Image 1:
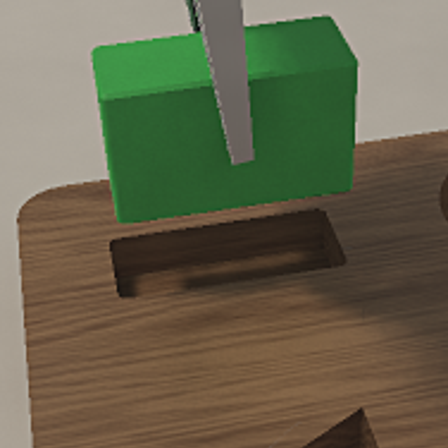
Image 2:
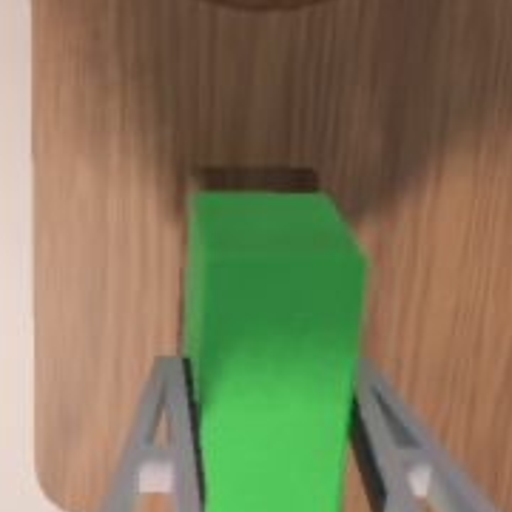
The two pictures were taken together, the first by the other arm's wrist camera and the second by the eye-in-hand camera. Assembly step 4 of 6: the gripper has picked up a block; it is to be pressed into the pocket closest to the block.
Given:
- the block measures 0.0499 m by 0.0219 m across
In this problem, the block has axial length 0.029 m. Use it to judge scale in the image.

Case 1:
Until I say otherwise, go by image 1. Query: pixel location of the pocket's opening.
(225,252)

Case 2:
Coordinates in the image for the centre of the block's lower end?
(227,182)

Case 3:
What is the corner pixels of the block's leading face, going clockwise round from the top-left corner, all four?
(111,173), (326,143), (349,191), (121,225)

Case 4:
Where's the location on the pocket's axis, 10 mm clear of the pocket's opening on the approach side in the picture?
(223,214)

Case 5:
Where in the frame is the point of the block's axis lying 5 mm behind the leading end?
(226,161)

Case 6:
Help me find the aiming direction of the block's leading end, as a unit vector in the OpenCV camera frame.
[0.06, 0.70, 0.71]

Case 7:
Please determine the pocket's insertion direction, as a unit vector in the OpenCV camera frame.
[0.07, 0.70, 0.71]

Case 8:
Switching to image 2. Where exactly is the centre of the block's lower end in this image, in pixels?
(249,336)

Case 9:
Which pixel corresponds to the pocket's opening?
(242,304)

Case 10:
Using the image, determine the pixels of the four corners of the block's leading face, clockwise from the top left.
(195,194), (324,196), (298,464), (181,462)

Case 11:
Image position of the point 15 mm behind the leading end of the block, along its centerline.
(261,376)

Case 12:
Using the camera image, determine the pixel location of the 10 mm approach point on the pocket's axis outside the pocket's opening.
(249,327)

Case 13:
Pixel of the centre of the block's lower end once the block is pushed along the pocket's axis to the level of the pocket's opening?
(238,296)

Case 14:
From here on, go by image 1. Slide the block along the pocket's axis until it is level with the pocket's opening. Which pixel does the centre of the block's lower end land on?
(231,248)
